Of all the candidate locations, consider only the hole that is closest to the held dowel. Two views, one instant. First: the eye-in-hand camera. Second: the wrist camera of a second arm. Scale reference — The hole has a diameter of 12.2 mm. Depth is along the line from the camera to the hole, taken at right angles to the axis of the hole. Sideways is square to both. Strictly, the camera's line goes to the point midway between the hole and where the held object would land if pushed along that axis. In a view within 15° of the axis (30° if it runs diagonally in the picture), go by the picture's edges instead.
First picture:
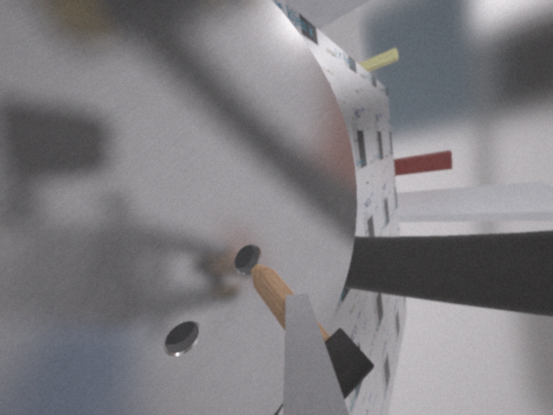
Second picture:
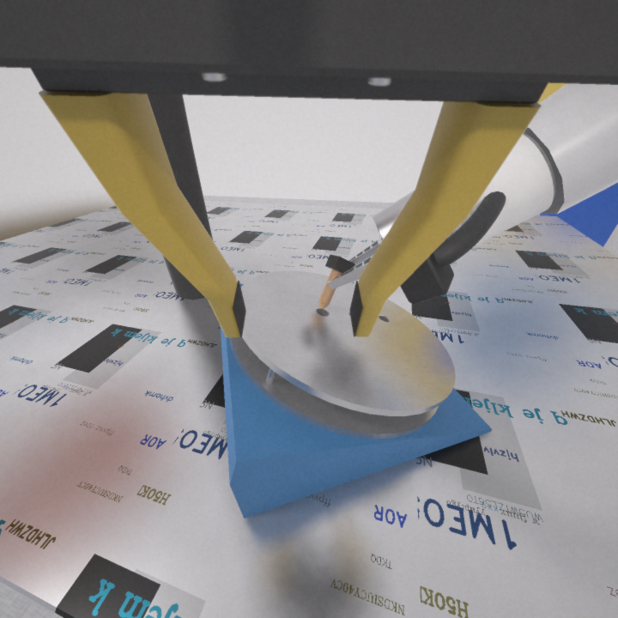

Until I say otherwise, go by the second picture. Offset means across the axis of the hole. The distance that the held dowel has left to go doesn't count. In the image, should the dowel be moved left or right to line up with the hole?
Right

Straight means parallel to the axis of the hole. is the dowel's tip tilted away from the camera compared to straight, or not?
no

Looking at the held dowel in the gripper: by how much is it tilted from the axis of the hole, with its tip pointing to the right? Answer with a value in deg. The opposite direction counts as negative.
-3

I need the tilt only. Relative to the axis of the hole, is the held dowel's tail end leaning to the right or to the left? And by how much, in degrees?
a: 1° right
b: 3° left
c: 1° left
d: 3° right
d

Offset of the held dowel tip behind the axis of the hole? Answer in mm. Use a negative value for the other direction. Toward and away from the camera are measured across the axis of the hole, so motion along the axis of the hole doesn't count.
+5

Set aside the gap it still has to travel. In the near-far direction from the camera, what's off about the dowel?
It's too far from the camera.

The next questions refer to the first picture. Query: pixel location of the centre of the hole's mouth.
(248, 259)

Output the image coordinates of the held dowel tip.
(256, 268)

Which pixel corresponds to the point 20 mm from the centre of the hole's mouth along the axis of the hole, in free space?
(279, 280)

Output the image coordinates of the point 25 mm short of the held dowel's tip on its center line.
(293, 316)

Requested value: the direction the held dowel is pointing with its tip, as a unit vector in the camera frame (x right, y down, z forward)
[-0.59, -0.55, 0.60]

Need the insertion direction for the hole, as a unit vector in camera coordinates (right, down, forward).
[-0.63, -0.21, 0.75]

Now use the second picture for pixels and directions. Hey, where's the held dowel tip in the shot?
(321, 308)

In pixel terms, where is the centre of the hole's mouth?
(322, 312)

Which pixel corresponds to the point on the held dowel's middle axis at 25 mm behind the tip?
(331, 284)

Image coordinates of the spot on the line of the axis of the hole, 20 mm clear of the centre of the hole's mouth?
(329, 294)

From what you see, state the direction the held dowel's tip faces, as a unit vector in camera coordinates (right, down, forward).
[-0.39, 0.91, 0.12]

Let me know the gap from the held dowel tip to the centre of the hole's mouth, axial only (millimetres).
1

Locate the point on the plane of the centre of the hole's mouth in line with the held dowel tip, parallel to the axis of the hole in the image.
(321, 309)

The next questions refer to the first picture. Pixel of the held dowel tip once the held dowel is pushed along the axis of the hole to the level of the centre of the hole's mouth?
(254, 267)

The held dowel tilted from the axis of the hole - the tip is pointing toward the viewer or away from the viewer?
toward

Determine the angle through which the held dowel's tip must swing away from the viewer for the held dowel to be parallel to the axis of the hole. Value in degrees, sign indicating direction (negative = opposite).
+15
